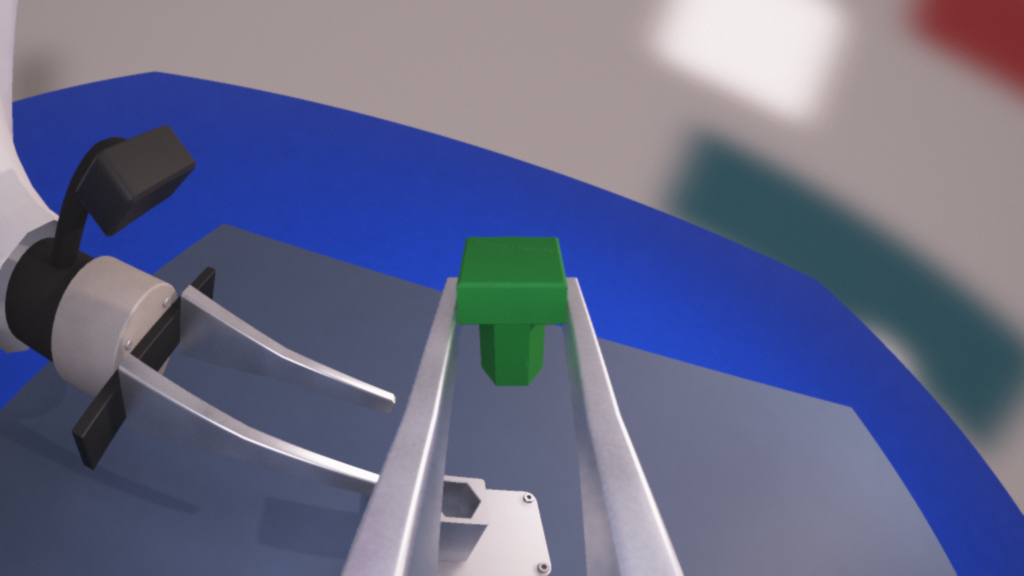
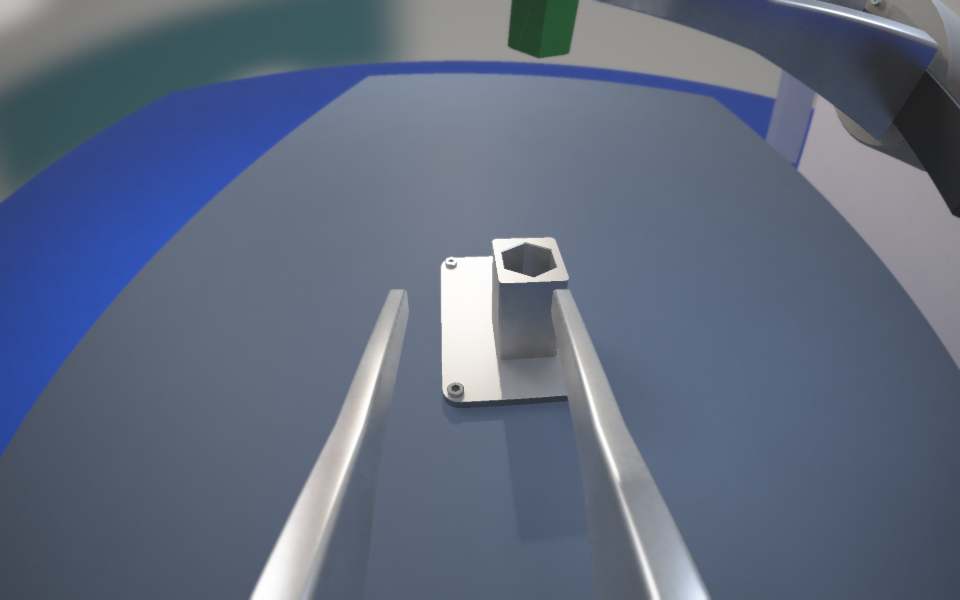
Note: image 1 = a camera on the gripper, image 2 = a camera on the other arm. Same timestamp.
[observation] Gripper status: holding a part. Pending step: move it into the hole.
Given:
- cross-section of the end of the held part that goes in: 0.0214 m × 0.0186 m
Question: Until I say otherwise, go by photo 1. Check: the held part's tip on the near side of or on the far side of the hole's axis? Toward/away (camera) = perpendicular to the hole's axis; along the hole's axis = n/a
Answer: Far side
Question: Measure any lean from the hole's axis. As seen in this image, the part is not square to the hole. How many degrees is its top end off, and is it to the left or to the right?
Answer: 17 degrees, to the left
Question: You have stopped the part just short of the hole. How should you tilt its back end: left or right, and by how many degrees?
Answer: Right, 17°
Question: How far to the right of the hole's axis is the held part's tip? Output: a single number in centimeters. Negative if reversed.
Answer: -0.05
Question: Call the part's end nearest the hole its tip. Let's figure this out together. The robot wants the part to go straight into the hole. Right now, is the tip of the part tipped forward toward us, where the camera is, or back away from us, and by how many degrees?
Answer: Back away from us, 9 degrees.
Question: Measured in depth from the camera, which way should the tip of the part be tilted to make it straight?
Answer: Toward the camera
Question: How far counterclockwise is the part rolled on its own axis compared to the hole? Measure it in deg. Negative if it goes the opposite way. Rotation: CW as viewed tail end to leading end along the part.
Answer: -8
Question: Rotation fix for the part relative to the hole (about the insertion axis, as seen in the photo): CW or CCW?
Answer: CCW
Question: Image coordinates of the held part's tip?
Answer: [512, 369]
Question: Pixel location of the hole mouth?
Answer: [456, 498]
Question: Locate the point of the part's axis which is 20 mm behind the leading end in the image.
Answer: [511, 324]
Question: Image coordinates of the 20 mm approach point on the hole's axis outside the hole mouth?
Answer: [467, 474]
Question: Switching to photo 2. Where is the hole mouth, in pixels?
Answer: [529, 258]
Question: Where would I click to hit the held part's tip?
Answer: [537, 44]
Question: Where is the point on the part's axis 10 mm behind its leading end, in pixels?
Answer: [541, 16]
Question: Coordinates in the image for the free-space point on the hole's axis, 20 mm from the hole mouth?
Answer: [532, 214]
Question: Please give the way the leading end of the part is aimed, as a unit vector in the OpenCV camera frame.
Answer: [-0.04, 0.51, 0.86]
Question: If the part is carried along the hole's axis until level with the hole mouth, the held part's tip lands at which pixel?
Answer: [526, 258]
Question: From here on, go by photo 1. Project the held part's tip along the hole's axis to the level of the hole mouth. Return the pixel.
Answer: [456, 496]
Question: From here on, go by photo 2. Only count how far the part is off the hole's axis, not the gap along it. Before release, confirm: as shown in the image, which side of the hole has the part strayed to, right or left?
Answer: Left
